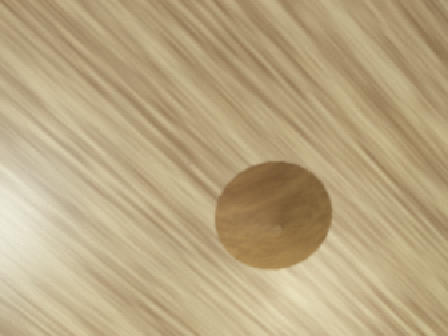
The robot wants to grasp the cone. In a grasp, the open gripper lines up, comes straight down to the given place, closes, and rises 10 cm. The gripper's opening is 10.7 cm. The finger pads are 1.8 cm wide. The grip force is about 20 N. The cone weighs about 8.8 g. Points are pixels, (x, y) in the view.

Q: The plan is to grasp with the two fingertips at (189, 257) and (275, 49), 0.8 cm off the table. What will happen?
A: The fingers miss it, and close on air.
